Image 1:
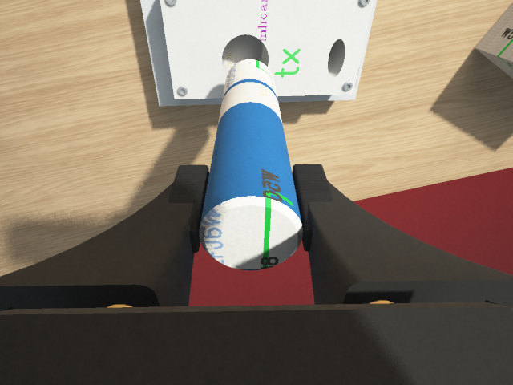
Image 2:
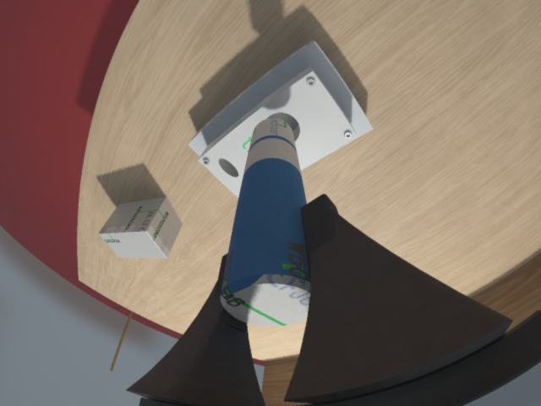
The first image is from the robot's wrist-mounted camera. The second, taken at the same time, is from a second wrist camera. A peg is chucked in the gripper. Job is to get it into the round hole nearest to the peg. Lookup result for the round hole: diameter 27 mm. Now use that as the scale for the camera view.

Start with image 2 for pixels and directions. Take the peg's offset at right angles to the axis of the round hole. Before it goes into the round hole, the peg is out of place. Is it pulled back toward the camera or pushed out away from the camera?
Pulled back

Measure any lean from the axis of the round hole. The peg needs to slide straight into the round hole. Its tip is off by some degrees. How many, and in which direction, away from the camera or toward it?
5 degrees, away from the camera.

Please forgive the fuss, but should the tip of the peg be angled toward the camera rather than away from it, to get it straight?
Yes

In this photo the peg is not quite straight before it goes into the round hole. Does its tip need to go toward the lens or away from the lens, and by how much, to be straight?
Toward the lens, 5°

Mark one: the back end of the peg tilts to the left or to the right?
right

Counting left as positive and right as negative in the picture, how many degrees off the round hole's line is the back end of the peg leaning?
-4°

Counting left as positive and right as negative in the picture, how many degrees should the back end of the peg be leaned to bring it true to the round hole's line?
4°

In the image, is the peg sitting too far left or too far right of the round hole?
Left

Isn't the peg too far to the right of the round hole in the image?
No
